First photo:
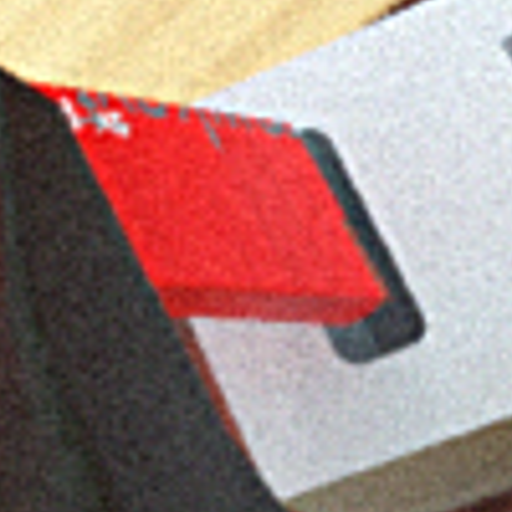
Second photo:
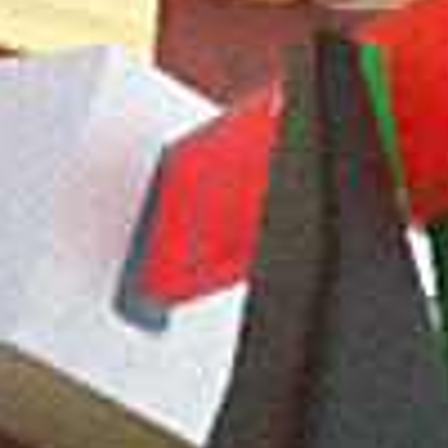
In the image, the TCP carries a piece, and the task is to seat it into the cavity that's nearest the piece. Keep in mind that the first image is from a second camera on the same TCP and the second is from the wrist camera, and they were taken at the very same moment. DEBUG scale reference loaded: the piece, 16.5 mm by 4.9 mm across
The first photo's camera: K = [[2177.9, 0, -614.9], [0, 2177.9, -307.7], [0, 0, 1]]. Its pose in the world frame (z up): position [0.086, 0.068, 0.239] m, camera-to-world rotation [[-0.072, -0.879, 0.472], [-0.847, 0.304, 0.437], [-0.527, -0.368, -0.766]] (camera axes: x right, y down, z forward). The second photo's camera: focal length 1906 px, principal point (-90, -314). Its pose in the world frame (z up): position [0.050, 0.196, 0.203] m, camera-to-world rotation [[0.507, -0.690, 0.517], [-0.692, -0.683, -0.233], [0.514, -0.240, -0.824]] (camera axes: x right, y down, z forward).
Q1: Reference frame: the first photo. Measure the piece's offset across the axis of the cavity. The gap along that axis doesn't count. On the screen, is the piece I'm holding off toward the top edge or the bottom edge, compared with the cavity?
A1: top
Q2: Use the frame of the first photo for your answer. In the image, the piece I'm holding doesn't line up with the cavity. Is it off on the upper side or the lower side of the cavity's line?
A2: upper
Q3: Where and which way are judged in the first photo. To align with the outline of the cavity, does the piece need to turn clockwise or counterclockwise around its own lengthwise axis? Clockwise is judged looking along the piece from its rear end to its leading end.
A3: Clockwise
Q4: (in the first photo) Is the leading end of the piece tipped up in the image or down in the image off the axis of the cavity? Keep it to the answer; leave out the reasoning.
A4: Up
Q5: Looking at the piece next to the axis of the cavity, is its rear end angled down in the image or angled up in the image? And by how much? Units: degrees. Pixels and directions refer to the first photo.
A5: Down, 4°
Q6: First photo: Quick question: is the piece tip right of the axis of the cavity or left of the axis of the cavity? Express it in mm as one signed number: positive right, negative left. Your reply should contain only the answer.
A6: -1
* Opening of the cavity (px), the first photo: (333, 243)
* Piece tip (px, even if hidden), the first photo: (319, 222)
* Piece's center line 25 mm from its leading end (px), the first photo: (149, 203)
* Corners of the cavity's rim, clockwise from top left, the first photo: (237, 156), (321, 120), (435, 337), (344, 372)
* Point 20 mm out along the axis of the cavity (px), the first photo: (281, 197)
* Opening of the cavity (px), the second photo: (164, 237)
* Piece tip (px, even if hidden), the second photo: (176, 221)
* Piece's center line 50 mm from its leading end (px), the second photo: (402, 114)
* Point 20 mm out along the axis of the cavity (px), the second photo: (297, 237)
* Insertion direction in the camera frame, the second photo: [-0.51, 0.24, 0.82]
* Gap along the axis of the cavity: 1 mm
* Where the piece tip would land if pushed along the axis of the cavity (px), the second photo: (168, 221)
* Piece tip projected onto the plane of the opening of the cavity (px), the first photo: (322, 225)
